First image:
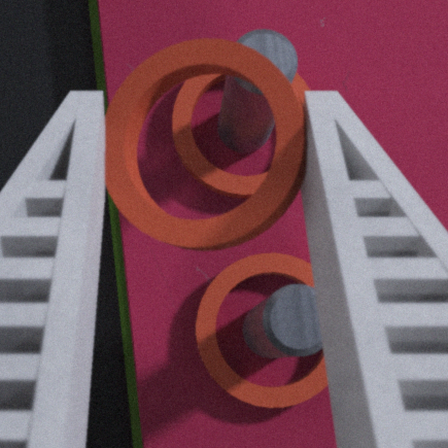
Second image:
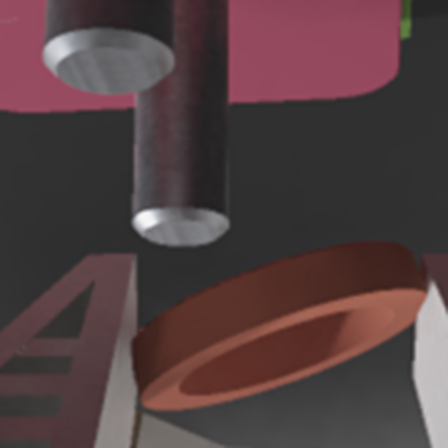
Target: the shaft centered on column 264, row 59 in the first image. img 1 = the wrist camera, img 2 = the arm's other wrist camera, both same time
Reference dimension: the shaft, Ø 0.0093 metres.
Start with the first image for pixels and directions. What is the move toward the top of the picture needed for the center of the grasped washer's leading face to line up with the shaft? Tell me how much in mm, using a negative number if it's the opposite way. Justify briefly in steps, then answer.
Leading end at (208, 148), shaft at (264, 59)
Gap along the axis ≈ 11.5 mm
Pushed straight on, it lands at (205, 167)
Its miss has a component of 107.6 px toward the bottom of the picture
Scale that way ≈ 7.26 px/mm
Offset = 107.6 / 7.26 = 14.8 mm
Final answer: 14.8

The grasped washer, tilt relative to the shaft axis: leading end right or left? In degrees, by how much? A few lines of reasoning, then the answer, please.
Leading end at (208, 148)
10 mm back along its center line: (182, 129)
If it were straight, that would be at (212, 129)
The difference has a component of 29.0 px left
At about 9.0 px/mm, that's 29.0 / 9.0 = 3.2 mm
Its rear end leans asin(3.2 / 10) = 19° that way, so its leading end points right
Final answer: Right, 19°
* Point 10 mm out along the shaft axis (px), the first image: (271, 35)
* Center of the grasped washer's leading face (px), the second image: (269, 305)
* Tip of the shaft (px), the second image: (181, 233)
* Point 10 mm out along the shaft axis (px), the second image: (179, 333)
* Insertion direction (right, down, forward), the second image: [0.00, -0.95, 0.31]
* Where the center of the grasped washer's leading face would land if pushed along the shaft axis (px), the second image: (268, 176)

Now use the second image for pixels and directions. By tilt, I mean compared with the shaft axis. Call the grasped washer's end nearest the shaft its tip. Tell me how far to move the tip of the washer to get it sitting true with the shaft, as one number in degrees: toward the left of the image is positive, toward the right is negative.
-19°
